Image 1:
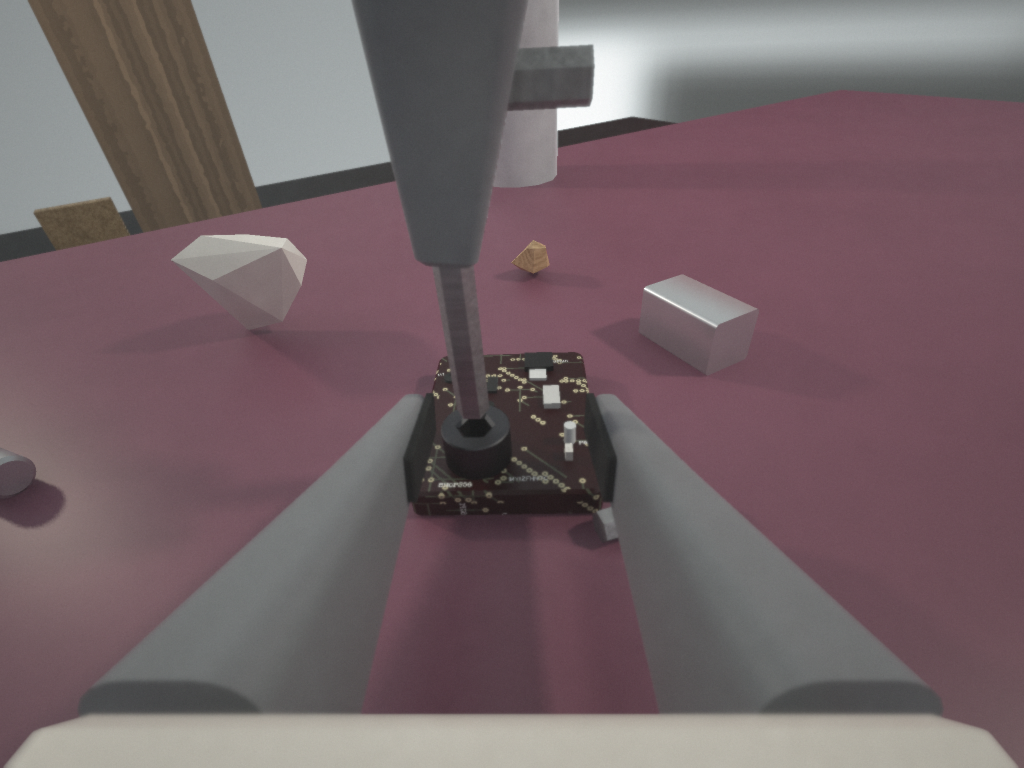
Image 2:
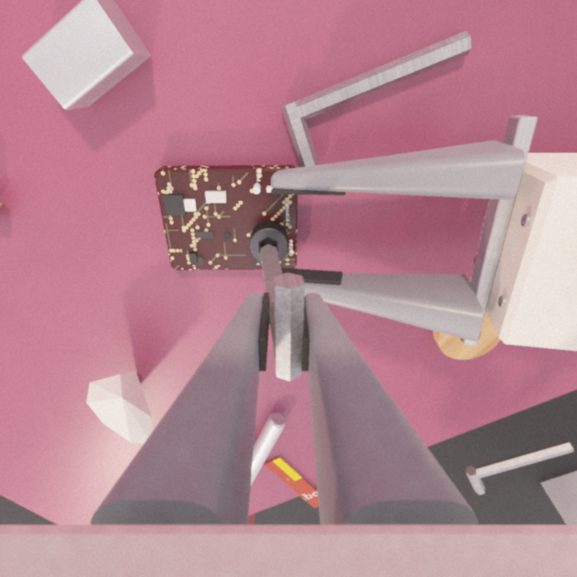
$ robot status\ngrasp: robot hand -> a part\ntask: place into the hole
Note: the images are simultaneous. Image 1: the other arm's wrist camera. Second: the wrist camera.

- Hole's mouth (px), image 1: (475, 425)
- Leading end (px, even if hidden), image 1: (473, 410)
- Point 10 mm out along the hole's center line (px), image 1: (472, 398)
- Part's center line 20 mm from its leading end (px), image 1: (465, 356)
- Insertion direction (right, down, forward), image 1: [0.05, 0.80, 0.60]
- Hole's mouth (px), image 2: (268, 247)
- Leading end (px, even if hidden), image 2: (268, 251)
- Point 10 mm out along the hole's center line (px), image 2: (268, 255)
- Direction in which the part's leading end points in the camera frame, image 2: [-0.11, -0.50, 0.86]
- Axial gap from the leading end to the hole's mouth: 5.9 mm
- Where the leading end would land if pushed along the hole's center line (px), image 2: (268, 247)
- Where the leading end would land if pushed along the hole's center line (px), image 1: (475, 425)
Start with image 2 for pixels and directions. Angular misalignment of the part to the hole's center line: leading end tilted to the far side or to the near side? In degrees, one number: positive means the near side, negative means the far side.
-1.0
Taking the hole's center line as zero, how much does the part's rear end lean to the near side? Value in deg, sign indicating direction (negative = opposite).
+1.0
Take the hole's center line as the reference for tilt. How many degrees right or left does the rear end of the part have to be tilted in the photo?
6.4° left.
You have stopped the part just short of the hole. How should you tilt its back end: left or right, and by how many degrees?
Left, 6.4°
